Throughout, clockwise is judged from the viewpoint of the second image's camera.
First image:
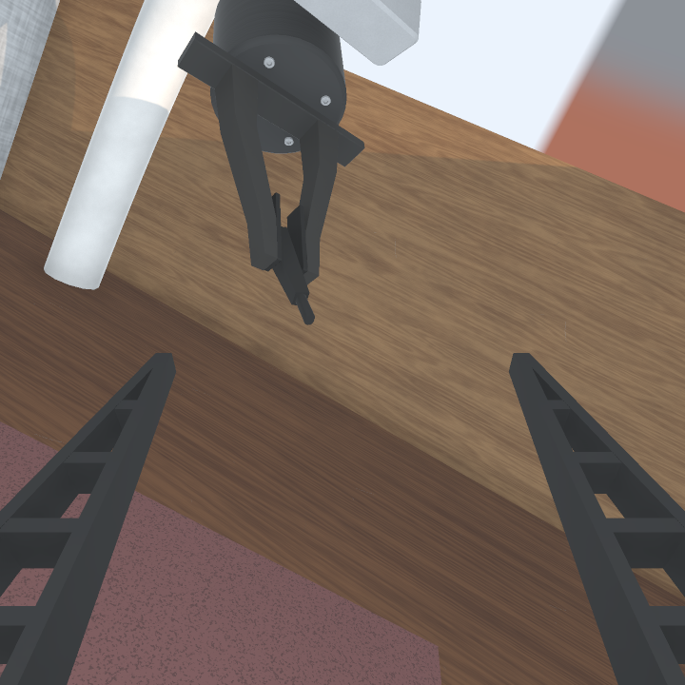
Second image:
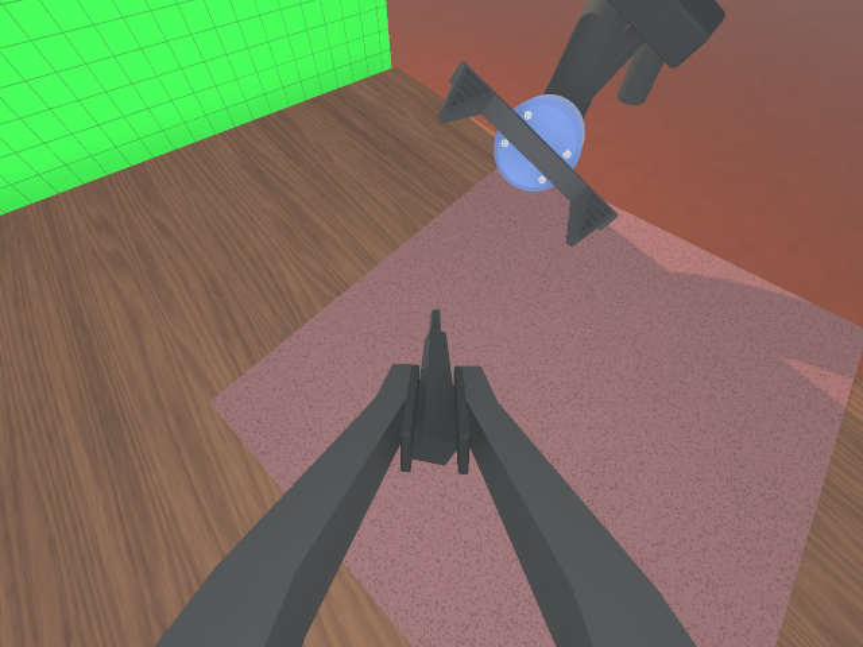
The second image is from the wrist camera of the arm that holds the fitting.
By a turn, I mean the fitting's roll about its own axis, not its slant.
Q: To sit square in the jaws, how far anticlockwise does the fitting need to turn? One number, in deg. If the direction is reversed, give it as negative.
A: +19

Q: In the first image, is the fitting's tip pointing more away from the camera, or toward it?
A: toward
